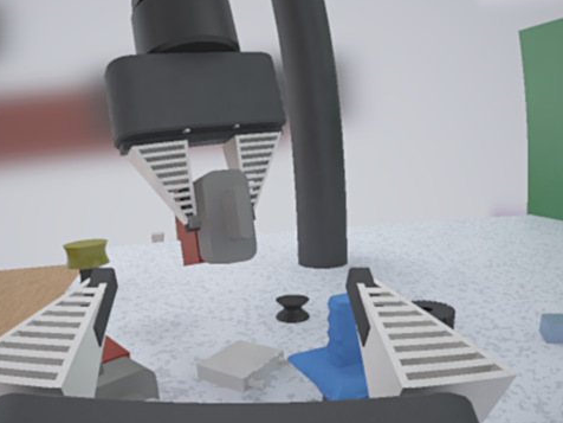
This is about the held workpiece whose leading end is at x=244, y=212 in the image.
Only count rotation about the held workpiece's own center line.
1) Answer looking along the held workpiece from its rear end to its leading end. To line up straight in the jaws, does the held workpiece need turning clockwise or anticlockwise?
Clockwise

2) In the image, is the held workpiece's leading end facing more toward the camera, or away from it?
Toward

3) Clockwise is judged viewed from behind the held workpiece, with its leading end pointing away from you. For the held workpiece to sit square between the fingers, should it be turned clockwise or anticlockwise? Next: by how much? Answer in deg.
3 degrees clockwise

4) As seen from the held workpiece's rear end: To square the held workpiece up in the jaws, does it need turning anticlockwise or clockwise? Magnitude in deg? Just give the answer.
3 degrees clockwise
